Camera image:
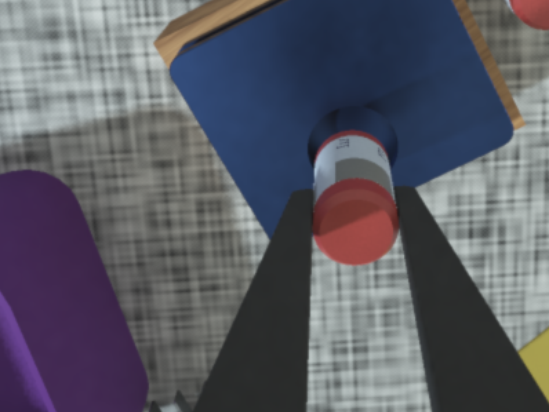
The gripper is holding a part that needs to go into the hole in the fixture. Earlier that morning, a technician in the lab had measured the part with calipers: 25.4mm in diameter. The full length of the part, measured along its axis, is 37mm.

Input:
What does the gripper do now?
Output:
It's lined up and straight, so slide it straight in.
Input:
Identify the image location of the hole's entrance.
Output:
(352, 148)
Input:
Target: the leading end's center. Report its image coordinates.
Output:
(351, 160)
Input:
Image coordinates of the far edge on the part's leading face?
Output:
(353, 187)
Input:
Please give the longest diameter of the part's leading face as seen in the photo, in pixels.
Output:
61 px
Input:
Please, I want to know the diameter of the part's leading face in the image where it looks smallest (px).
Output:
55 px
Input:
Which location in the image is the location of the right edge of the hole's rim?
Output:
(398, 144)
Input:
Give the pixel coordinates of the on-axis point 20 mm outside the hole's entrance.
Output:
(355, 180)
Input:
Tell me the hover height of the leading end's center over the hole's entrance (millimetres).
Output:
9 mm
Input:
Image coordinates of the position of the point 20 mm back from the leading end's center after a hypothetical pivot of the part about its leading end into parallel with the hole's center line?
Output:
(354, 195)
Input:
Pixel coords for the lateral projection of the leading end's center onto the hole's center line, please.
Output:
(354, 162)
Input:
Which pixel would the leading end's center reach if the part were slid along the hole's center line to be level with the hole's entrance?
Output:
(350, 146)
